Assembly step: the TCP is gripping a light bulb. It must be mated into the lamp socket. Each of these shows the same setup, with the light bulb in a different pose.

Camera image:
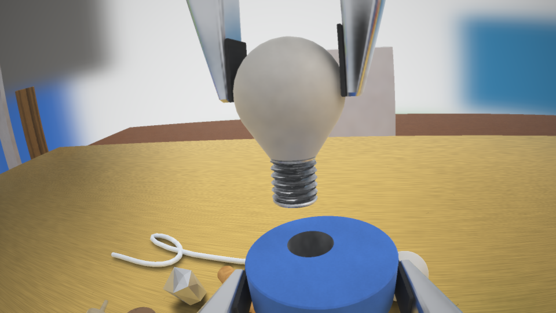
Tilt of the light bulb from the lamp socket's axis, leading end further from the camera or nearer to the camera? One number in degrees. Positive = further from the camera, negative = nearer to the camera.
-7
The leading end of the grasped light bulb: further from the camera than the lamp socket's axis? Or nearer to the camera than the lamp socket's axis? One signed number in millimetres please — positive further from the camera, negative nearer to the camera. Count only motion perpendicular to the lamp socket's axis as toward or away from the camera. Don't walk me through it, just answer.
+1
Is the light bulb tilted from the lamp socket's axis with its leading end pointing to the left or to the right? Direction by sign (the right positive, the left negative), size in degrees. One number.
-2
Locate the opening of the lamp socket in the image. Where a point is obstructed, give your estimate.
[310, 243]

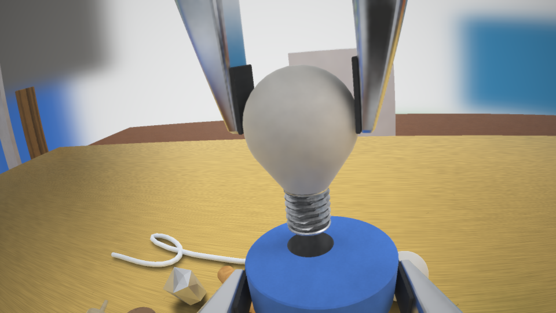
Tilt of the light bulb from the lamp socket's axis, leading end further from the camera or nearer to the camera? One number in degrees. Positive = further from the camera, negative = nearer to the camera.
0
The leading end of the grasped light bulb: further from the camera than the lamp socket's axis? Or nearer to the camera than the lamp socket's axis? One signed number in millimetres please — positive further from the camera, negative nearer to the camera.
0
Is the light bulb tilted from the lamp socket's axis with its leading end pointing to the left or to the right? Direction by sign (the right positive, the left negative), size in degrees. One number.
0
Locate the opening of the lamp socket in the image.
[310, 243]

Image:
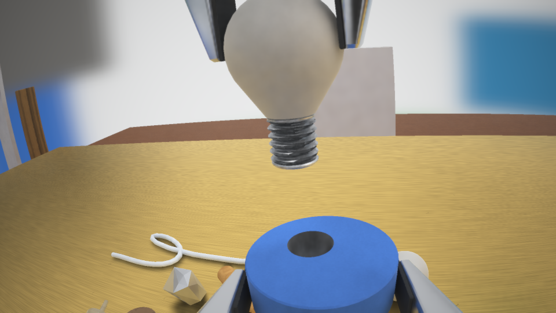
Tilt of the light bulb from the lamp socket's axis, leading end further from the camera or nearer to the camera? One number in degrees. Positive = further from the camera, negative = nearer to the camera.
0
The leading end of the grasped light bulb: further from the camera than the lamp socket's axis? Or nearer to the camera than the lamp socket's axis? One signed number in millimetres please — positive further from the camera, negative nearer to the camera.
+1
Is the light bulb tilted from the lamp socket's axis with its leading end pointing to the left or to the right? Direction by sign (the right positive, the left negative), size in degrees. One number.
0
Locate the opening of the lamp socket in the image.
[310, 243]

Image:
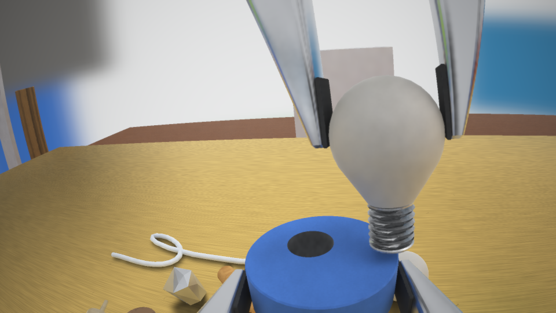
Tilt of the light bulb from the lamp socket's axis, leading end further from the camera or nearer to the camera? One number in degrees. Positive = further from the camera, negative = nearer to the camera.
-9
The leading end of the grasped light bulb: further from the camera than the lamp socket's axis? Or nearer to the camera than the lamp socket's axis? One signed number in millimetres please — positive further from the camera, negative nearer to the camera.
-7
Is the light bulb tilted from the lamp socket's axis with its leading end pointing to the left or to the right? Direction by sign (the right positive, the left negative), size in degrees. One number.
+3
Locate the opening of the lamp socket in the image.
[310, 243]
